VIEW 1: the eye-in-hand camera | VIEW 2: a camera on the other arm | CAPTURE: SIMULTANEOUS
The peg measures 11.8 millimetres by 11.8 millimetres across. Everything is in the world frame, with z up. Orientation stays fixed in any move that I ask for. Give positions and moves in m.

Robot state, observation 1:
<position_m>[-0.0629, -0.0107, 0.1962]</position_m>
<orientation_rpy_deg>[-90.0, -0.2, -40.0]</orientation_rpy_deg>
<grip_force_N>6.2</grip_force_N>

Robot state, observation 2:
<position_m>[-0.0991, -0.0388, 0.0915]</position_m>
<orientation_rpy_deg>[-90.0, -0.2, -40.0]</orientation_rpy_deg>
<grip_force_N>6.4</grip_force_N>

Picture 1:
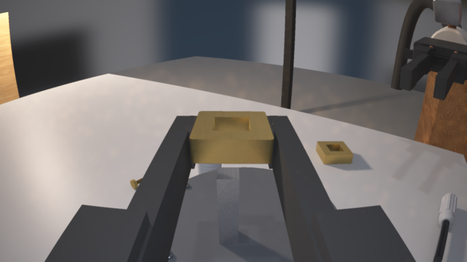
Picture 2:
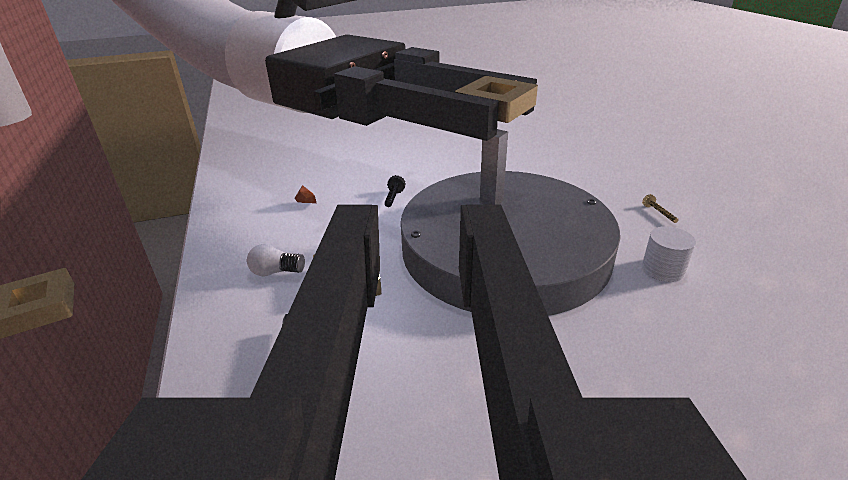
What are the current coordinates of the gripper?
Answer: [-0.0991, -0.0388, 0.0915]

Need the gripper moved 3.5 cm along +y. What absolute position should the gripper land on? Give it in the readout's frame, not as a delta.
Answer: [-0.0991, -0.0038, 0.0915]

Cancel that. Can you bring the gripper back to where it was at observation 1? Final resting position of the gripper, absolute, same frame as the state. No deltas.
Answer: [-0.0629, -0.0107, 0.1962]
